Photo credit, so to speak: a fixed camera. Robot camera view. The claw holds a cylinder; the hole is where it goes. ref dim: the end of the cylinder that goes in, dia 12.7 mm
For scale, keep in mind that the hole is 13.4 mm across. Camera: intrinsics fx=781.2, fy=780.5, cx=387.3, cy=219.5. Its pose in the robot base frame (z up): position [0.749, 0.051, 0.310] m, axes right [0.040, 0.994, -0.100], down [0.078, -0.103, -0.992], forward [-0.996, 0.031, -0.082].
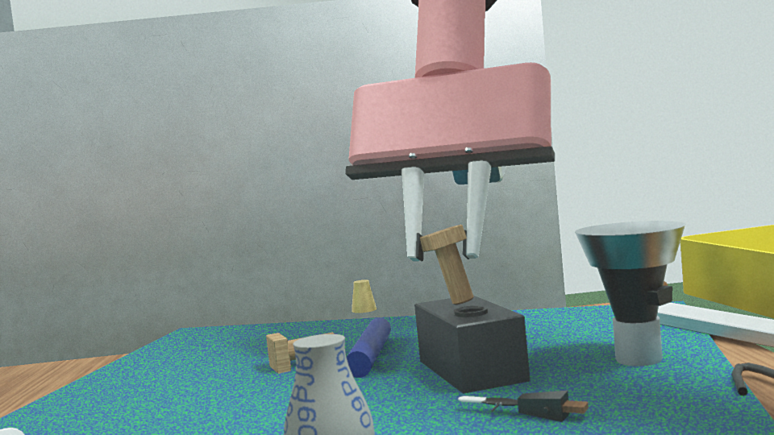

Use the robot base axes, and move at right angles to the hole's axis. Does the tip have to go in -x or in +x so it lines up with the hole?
+x
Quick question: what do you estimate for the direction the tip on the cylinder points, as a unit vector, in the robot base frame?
[0.09, 0.22, -0.97]
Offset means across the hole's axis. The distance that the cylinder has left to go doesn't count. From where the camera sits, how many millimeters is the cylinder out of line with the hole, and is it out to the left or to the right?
3.4 mm, to the left
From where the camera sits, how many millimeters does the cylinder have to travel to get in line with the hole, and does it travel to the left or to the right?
3.4 mm, to the right
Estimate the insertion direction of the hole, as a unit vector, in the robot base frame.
[0.00, 0.00, -1.00]
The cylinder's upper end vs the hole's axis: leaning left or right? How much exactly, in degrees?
Left, 13°
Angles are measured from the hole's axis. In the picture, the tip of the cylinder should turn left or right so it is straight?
left
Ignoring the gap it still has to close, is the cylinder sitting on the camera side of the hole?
No
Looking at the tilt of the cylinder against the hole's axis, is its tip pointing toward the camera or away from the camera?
Toward
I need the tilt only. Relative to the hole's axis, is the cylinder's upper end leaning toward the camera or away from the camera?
Away
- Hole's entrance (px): [470, 309]
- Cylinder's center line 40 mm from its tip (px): [441, 235]
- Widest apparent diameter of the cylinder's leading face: 18 px
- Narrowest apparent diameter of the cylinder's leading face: 2 px
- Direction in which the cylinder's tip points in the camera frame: [0.32, 0.95, -0.01]
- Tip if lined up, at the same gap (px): [470, 306]
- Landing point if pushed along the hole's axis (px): [463, 304]
